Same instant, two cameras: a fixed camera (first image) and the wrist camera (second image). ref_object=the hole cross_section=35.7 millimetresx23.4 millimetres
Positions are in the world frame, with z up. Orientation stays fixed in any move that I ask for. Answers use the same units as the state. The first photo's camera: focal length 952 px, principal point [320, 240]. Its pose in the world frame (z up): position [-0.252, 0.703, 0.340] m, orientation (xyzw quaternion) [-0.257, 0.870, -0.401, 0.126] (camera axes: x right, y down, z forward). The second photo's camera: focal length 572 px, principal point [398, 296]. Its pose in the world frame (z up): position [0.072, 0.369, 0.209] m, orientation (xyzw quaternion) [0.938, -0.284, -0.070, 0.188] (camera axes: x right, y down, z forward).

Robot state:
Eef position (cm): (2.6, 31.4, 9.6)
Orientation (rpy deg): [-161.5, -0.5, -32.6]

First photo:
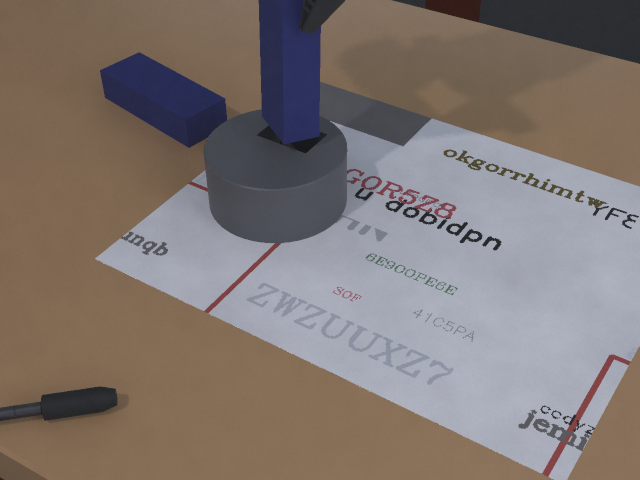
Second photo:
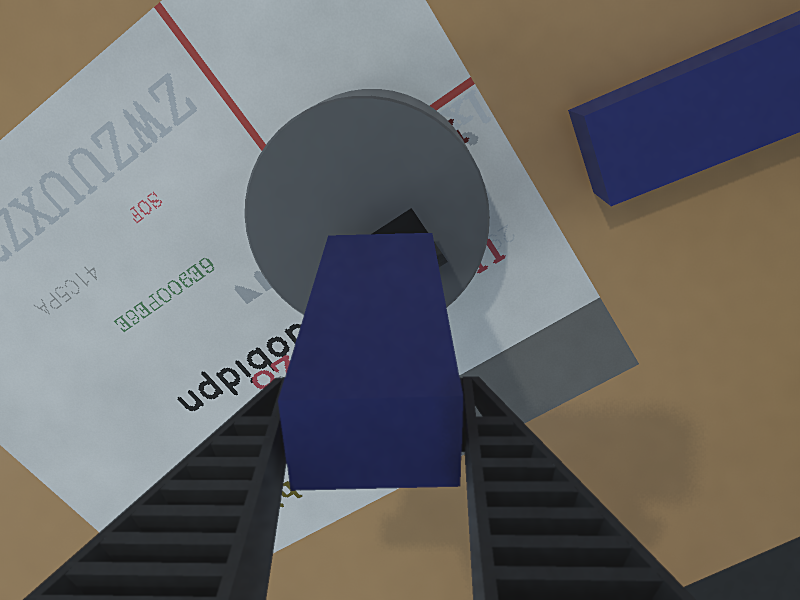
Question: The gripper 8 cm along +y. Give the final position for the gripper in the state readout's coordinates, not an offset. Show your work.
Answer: Now at (2.6, 31.4, 9.6)
Move by (0.0, 8.0, 0.0)
x: 2.6 + 0.0 = 2.6
y: 31.4 + 8.0 = 39.4
z: 9.6 + 0.0 = 9.6
So: (2.6, 39.4, 9.6)
